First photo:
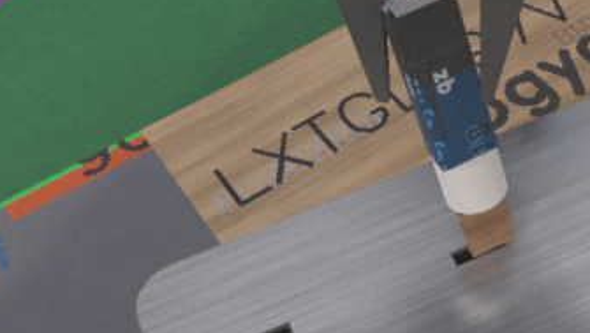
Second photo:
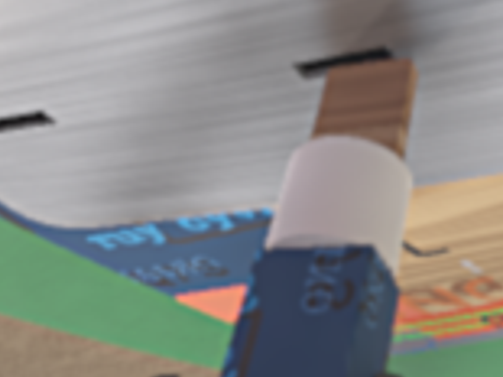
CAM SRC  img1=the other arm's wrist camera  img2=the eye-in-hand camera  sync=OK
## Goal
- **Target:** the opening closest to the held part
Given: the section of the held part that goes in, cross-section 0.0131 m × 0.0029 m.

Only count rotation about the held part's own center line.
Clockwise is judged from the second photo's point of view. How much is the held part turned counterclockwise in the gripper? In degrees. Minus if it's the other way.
24
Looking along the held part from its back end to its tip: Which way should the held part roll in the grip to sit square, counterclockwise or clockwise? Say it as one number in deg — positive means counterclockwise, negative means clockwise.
-24
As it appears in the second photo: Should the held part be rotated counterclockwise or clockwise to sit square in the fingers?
Clockwise
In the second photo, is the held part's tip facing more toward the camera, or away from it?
Away
